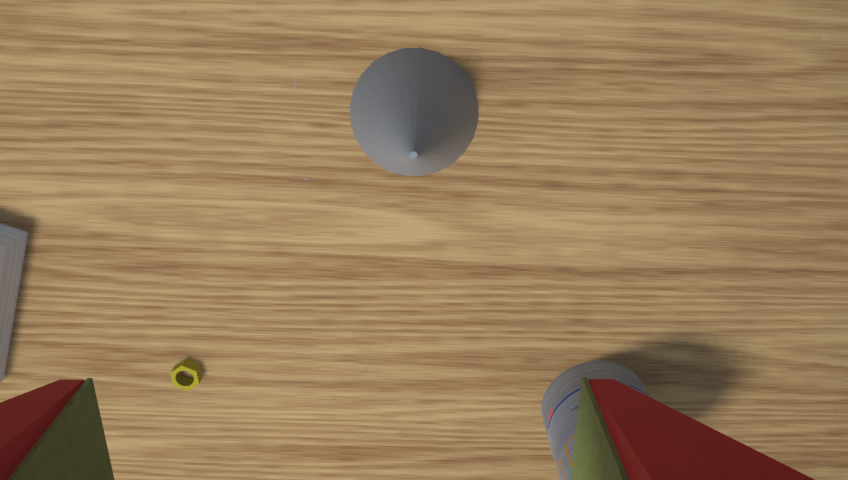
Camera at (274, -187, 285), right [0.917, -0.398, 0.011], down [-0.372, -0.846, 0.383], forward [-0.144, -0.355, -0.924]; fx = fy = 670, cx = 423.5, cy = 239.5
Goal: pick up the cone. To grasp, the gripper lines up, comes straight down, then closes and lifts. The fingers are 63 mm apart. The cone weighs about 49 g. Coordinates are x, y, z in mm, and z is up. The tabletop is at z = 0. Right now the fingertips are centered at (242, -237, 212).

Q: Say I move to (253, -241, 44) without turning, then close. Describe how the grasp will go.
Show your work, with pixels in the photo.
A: Open fingertips: (334, 132) and (506, 133)
Their height above the table: 44 mm
Way in: clear.
The fingers overlap it by 22 mm from their tips.
Width at the pads: 19 mm
Once gripped, the pads press on it about 20° from head-on.
Weight: about 49 g
Center of mass: (414, 123), 1 mm horizontally from the middle of where it's gripped
The pads can hold that.
Answer: It's held firmly, and lifts cleanly.

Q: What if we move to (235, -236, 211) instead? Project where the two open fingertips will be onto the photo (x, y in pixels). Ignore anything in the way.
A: (62, 438) and (526, 437)

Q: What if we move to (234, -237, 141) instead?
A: (208, 246) and (478, 246)

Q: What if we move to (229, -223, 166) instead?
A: (109, 250) and (437, 250)

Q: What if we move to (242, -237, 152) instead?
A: (223, 253) and (515, 254)

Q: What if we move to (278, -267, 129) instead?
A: (431, 264) and (676, 265)

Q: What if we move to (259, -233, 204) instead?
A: (220, 333) and (671, 333)

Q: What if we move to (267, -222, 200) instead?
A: (242, 238) and (702, 239)
